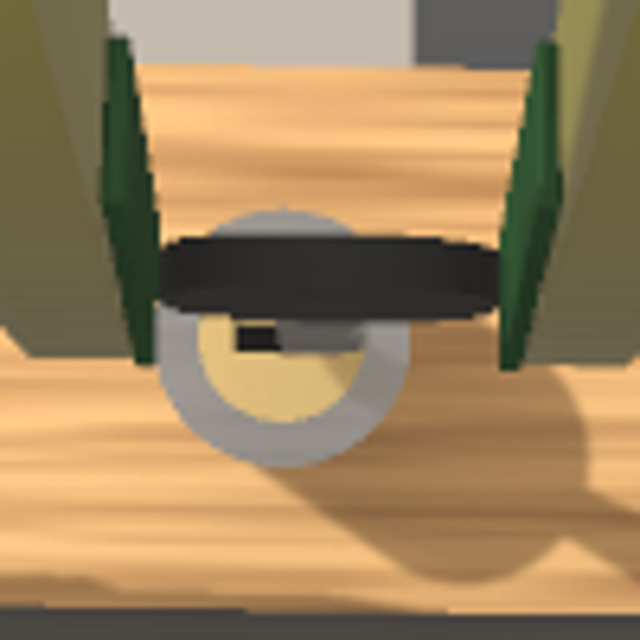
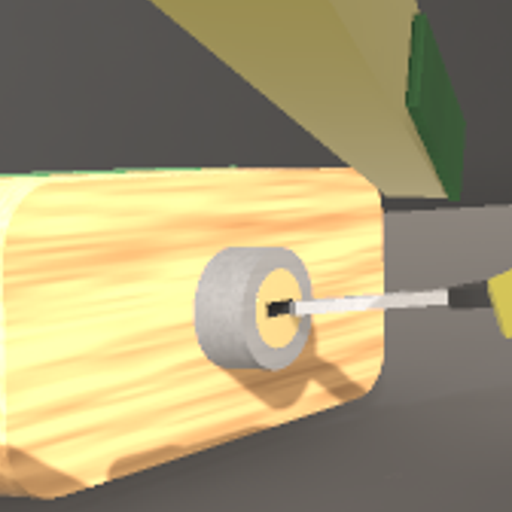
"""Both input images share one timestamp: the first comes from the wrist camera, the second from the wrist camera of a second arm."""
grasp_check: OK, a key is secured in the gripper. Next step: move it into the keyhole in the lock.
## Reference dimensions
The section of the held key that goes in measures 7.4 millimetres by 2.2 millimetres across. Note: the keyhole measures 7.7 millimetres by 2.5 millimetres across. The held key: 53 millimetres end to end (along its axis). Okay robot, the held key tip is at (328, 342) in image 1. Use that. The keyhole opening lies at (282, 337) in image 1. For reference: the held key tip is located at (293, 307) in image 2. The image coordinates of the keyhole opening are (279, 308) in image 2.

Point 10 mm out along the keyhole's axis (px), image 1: (279, 337)
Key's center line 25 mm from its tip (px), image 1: (328, 309)
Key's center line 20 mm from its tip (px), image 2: (395, 299)
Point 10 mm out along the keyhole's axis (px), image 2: (330, 309)
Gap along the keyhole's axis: 0.02 cm
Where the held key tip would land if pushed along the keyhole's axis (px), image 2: (291, 307)
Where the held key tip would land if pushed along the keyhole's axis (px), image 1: (328, 342)
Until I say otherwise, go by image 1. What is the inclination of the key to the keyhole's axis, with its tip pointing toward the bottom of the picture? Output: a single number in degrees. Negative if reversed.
5
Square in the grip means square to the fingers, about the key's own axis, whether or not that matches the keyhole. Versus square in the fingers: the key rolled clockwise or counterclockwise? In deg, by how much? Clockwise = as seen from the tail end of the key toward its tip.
0°
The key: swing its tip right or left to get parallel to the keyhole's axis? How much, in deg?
0°
